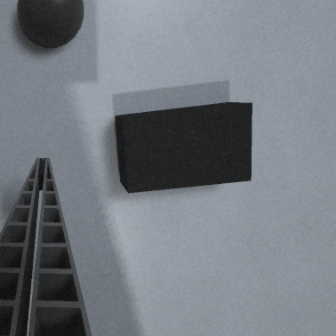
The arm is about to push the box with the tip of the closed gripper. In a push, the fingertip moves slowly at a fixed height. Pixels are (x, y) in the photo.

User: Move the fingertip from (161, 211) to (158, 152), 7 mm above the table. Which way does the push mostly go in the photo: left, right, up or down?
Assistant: up

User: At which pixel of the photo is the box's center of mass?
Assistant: (179, 146)

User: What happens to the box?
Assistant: It slides, and turns clockwise by about 20° (seen from above).
